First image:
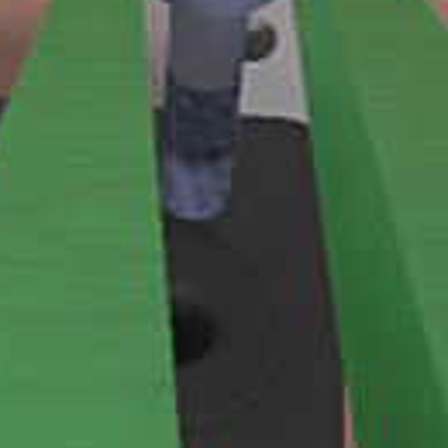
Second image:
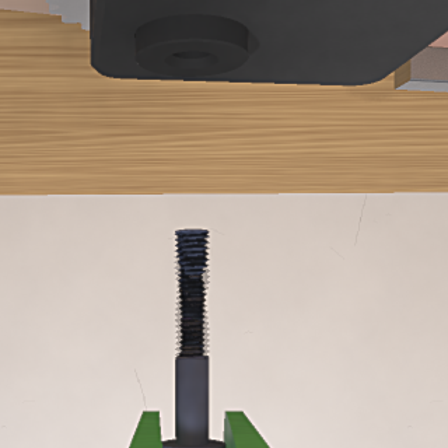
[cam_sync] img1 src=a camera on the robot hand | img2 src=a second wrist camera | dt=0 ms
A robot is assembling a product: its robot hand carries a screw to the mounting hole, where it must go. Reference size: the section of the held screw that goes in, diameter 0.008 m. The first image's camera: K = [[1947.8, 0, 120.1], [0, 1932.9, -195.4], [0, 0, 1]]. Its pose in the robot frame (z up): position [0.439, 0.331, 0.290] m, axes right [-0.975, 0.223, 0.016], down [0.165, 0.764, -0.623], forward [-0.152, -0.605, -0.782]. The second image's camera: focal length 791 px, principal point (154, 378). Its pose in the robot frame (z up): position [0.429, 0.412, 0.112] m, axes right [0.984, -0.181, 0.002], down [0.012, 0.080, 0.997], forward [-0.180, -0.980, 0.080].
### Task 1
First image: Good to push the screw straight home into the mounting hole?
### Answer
Yes. It's lined up and straight, so guide it straight in.
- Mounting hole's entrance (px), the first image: (181, 325)
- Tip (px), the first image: (193, 188)
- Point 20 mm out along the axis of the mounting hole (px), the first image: (188, 255)
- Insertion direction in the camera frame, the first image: [-0.02, 0.62, 0.78]
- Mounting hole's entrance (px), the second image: (191, 60)
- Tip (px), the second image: (192, 230)
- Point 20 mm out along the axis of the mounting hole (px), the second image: (191, 153)
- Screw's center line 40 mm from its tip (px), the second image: (192, 409)
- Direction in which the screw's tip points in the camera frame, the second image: [-0.01, -1.00, -0.08]
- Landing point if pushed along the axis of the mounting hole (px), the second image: (192, 60)
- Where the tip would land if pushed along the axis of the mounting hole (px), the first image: (180, 324)
